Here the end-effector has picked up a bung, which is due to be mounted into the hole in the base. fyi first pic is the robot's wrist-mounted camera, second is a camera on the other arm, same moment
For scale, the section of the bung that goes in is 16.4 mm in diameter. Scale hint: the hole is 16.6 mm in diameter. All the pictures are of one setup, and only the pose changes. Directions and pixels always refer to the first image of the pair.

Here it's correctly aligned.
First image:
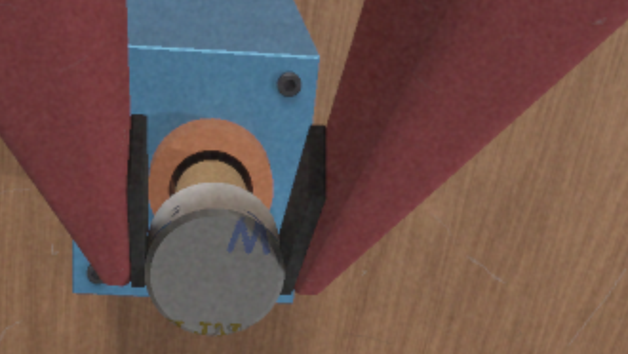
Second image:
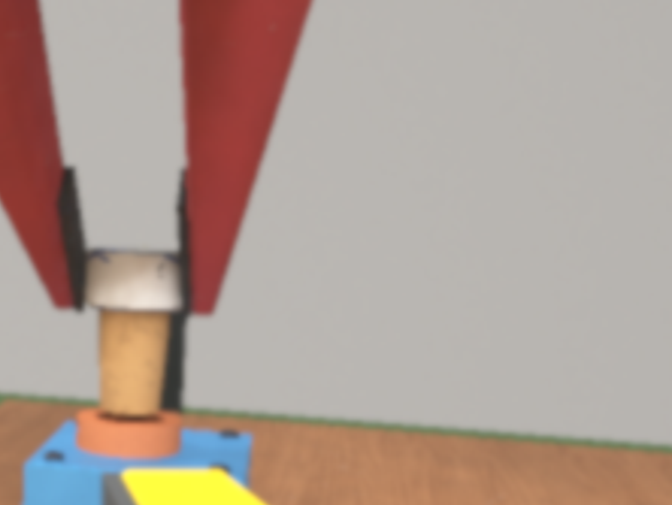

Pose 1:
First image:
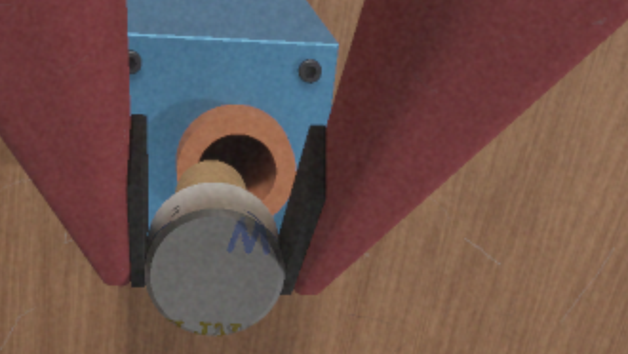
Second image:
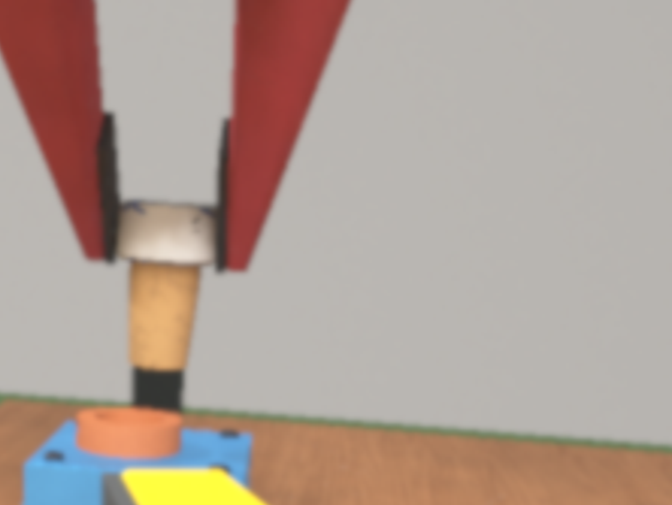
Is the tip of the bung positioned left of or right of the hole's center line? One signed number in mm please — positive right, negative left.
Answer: -6
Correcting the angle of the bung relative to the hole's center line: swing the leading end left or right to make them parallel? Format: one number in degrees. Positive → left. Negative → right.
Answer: +2
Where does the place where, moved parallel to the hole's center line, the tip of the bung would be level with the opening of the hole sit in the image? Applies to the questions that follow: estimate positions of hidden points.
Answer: (207, 172)
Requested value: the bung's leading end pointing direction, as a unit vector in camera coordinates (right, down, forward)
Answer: [-0.02, -0.47, 0.88]
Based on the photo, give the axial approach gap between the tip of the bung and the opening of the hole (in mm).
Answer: 13

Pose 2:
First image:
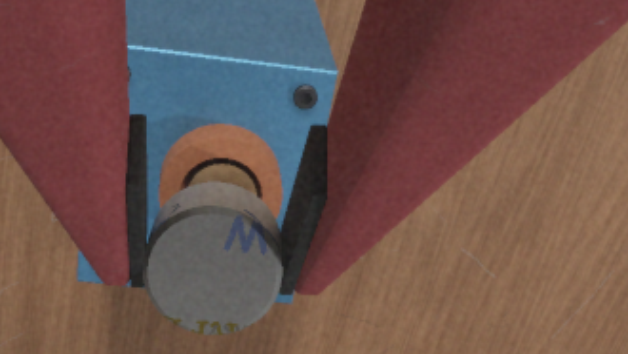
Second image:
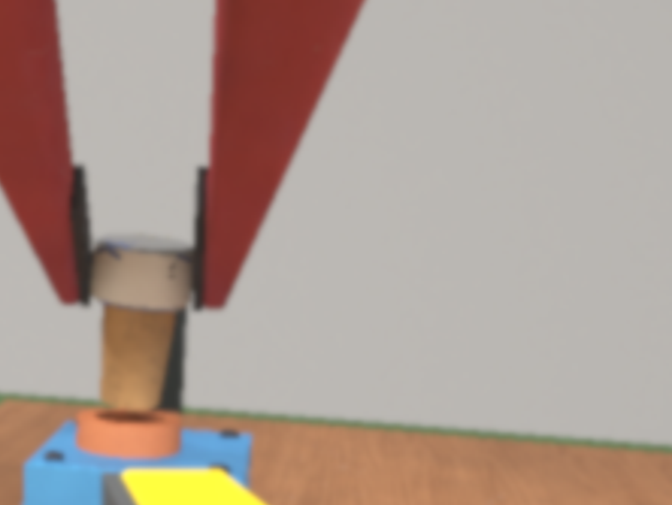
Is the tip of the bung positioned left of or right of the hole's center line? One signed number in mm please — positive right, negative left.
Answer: 0
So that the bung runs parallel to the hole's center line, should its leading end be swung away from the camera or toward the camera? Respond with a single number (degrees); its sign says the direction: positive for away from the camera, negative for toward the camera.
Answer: -7
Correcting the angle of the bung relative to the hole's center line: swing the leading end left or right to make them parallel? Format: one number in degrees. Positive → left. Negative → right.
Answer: +3
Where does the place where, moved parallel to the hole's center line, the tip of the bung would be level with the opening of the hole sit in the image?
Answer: (221, 188)
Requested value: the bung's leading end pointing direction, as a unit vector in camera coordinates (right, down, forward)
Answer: [0.05, -0.45, 0.89]
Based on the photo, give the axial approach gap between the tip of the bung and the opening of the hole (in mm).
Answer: 4
